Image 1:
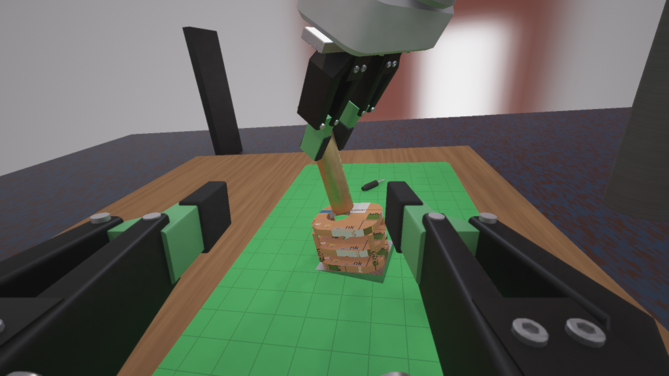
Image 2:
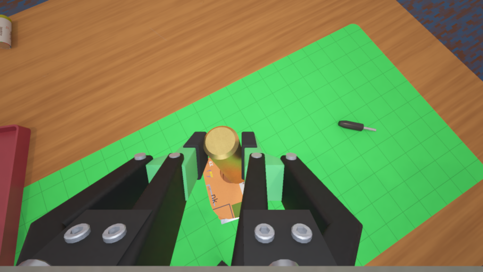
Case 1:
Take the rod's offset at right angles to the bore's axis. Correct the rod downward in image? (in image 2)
No
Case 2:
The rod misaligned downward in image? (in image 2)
Yes
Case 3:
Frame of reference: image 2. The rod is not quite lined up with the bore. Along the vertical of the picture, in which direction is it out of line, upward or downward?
Downward
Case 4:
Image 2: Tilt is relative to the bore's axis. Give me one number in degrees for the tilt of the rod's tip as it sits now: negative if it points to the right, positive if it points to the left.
-4°
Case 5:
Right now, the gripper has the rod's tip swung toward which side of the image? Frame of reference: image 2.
Right
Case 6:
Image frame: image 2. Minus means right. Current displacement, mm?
-6.0 mm
